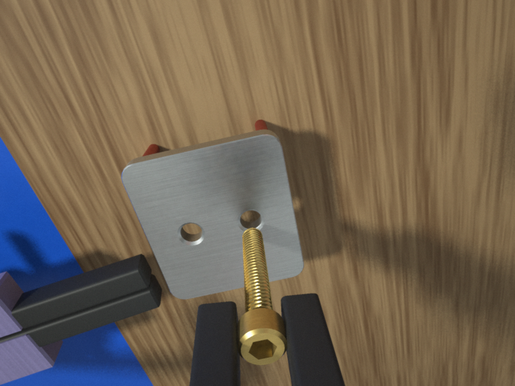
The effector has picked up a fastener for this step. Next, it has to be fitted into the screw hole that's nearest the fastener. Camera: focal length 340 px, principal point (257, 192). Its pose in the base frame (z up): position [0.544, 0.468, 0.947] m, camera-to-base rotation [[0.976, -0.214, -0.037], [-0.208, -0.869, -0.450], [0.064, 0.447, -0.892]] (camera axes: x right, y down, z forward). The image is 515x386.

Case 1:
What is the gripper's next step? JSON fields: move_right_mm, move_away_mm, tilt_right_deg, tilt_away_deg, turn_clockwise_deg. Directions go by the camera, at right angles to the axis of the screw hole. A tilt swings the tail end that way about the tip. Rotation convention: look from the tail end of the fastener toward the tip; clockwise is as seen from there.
{"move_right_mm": 0.0, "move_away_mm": -3.6, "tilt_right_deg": 0, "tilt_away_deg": 2, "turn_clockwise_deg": 0}

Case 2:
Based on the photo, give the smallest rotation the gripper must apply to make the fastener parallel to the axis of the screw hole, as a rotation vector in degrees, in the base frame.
[2, 0, 0]

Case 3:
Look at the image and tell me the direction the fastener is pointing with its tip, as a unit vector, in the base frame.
[-0.01, -0.04, -1.00]

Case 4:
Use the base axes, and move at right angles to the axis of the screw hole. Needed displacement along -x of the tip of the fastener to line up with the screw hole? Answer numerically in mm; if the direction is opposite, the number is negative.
-0.5
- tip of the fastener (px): (252, 236)
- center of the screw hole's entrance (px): (251, 221)
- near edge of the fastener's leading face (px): (251, 227)
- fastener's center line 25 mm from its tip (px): (256, 276)
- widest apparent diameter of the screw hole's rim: 22 px
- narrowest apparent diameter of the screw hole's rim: 19 px
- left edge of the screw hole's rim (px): (240, 222)
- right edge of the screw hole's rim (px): (261, 220)
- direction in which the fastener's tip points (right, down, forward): [-0.06, -0.41, 0.91]
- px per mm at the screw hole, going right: 2.5
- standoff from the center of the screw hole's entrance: 5.2 mm
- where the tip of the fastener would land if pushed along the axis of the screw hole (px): (251, 228)
